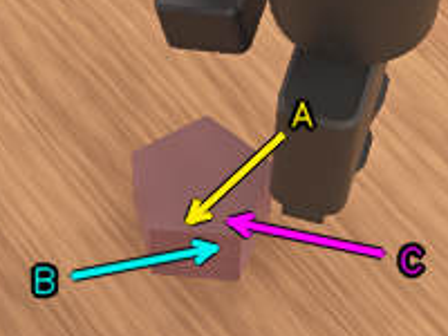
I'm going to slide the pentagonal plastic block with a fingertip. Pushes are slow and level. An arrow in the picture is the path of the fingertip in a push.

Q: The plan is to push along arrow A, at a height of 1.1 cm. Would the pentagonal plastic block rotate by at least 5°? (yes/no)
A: no
